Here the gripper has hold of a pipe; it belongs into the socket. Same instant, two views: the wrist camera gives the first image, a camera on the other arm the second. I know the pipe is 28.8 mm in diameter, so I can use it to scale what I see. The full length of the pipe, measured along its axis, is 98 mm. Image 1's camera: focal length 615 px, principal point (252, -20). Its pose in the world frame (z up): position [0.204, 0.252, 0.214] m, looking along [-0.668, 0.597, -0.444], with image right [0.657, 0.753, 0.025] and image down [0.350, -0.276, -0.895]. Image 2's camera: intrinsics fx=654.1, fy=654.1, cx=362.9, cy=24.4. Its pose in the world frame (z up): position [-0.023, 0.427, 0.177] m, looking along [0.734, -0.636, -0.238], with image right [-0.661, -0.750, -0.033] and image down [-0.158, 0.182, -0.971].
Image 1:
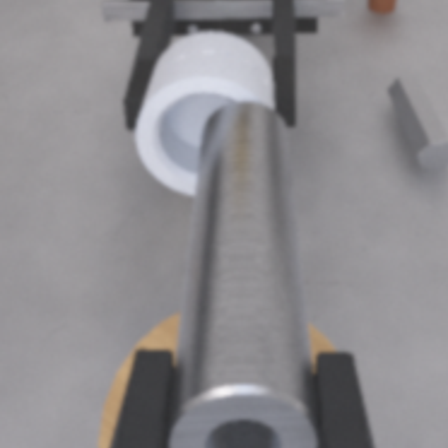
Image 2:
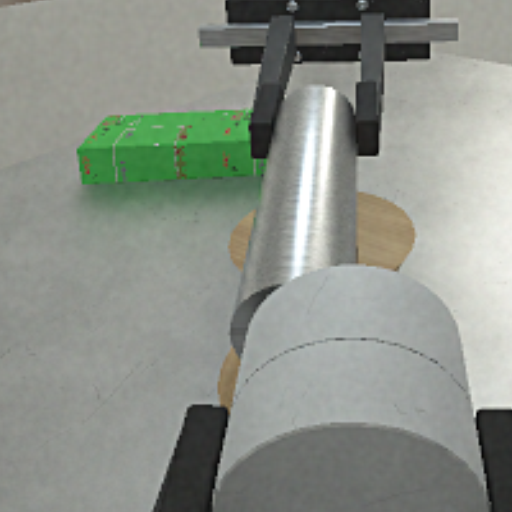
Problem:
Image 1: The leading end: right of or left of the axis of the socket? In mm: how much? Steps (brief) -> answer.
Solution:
Leading end at (244, 138), socket at (206, 139)
Gap along the axis ≈ 2.7 mm
Pushed straight in, it lands at (244, 133)
Its miss has a component of 38.2 px right
Scale that way ≈ 2.95 px/mm
Offset = 38.2 / 2.95 = 12.9 mm
Answer: right, 12.9 mm
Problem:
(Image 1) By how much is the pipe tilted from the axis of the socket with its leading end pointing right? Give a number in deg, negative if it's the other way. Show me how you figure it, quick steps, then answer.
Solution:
Leading end at (244, 138)
50 mm back along its center line: (244, 250)
If it were straight, that would be at (241, 250)
The difference has a component of 2.8 px right
At about 3.88 px/mm, that's 2.8 / 3.88 = 0.7 mm
Its rear end leans asin(0.7 / 50) = 1° that way, so its leading end points left
Answer: -1
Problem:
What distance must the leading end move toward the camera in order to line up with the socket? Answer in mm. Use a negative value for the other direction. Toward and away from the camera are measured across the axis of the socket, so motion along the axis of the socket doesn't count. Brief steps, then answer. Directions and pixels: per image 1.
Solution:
Image 1: leading end at (244, 138), socket at (206, 139)
Image 2: leading end at (294, 334), socket at (353, 351)
Let g be the gap along the axis, d the offset away from image 1's camera, and s the offset to the right in image 1
s ≈ 12.9 mm
In image 1 it looks -1.8 mm out along the axis: 0.57 g + 0.82 d - 0.04 s = -1.8
In image 2 it looks 3.3 mm out along the axis: 0.73 g - 0.68 d - 0.07 s = 3.3
Solving: g = 2.6 mm, d = -3.4 mm
Answer: -3.4
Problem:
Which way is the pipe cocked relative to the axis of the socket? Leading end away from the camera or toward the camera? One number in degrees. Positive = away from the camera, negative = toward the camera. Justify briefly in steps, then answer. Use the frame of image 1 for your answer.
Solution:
If it were straight, the pipe would be seen about 34° from end-on
It's seen about 34° from end-on
Its rear end leans 34 - 34 = 0°
Answer: 0
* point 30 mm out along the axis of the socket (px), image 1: (198, 198)
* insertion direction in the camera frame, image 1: [0.00, -0.34, 0.94]
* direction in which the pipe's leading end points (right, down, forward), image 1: [-0.01, -0.34, 0.94]
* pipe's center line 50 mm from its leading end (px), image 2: (308, 199)
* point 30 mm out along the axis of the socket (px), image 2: (354, 258)
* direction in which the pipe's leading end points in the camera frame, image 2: [0.02, 0.35, -0.94]
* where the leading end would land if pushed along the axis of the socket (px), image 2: (293, 344)
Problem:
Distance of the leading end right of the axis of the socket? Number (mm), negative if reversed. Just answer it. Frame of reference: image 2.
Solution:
-13.3
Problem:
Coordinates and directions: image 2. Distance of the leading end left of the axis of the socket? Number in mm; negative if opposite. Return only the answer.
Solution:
+13.3
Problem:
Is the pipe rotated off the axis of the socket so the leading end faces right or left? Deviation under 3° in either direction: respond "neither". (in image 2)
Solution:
neither
